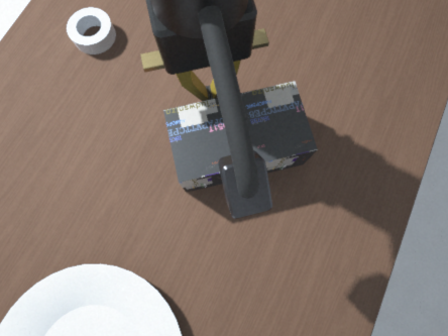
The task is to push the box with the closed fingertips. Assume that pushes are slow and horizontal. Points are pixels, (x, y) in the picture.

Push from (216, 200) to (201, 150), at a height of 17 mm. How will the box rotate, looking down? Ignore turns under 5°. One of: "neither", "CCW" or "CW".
CW
